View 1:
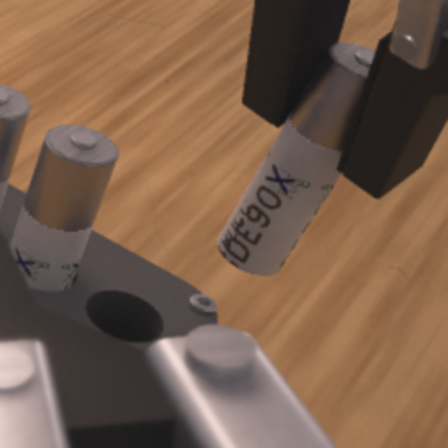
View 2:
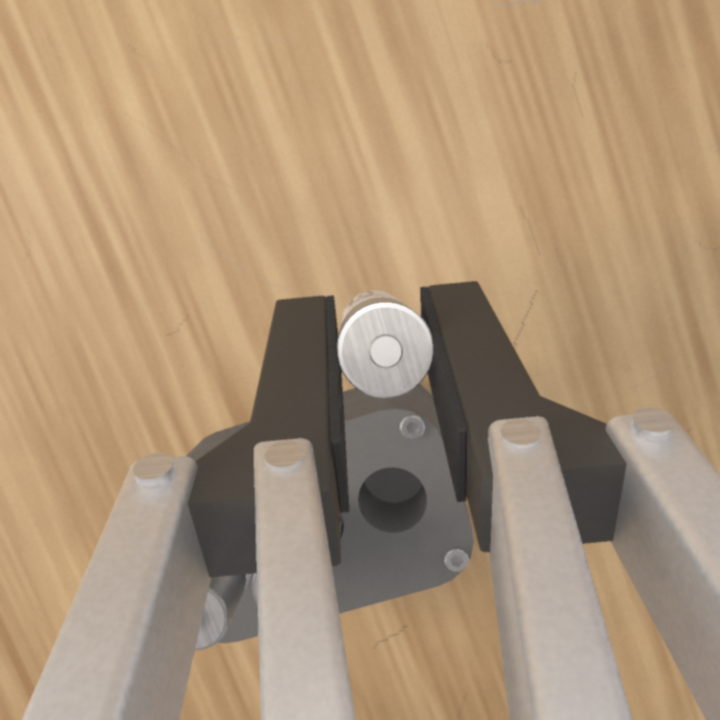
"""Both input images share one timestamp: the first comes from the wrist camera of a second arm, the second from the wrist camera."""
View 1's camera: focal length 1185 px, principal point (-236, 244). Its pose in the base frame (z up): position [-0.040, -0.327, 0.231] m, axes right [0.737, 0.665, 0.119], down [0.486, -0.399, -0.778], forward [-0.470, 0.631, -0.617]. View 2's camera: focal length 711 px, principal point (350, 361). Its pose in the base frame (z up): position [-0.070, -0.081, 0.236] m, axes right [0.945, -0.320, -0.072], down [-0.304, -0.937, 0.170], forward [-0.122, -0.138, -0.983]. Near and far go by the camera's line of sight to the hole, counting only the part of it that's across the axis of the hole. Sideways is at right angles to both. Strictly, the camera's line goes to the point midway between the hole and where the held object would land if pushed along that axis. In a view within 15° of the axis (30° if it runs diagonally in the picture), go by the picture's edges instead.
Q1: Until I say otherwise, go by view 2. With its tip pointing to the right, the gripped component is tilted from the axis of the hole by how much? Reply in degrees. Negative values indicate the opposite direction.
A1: -4
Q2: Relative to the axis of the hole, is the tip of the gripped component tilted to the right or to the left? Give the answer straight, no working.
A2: left
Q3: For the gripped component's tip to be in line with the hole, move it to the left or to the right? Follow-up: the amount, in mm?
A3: right, 4.3 mm
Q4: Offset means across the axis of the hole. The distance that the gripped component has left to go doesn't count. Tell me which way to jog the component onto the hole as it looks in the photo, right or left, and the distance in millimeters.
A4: Right, 4.3 millimeters
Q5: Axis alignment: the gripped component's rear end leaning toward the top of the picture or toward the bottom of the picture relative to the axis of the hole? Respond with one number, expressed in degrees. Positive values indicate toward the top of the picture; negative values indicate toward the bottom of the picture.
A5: 2
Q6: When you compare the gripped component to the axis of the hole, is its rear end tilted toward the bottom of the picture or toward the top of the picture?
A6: up
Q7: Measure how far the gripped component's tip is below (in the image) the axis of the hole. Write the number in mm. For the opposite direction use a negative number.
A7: -40.4
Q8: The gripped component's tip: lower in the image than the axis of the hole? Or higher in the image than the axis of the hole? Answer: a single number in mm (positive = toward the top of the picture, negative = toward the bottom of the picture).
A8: 40.4
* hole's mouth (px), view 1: (124, 315)
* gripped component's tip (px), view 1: (248, 254)
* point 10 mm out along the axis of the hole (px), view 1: (140, 278)
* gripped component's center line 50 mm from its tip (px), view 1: (366, 61)
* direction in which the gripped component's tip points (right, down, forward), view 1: [-0.19, 0.74, 0.64]
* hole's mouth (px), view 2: (392, 500)
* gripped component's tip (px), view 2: (374, 323)
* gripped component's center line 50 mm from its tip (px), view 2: (385, 350)
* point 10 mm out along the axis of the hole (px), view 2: (391, 517)
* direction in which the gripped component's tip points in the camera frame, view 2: [0.00, -0.13, 0.99]
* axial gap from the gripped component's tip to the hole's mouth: 0.7 mm
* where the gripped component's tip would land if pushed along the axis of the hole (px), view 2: (374, 323)
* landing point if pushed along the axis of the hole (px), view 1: (246, 257)
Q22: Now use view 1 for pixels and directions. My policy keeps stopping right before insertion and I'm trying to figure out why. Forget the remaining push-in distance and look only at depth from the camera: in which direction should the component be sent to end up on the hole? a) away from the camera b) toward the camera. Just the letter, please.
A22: b
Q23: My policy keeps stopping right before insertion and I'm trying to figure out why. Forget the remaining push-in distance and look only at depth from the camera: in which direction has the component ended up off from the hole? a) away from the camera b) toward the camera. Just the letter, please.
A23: a
